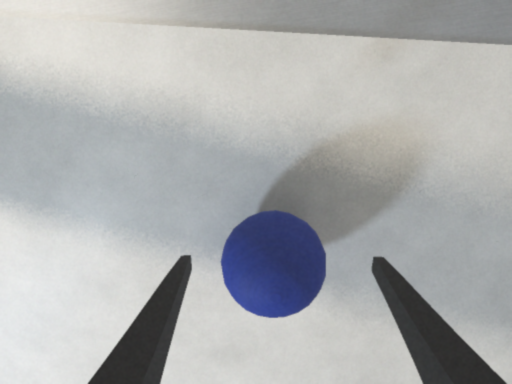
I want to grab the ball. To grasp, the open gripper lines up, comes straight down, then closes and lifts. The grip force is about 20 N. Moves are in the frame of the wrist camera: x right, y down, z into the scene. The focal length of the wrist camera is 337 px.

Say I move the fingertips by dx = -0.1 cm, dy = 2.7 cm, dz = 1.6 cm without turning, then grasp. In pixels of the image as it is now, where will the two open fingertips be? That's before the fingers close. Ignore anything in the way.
(195, 311) and (357, 312)

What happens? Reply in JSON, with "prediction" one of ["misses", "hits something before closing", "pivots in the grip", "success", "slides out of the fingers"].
{"prediction": "misses"}
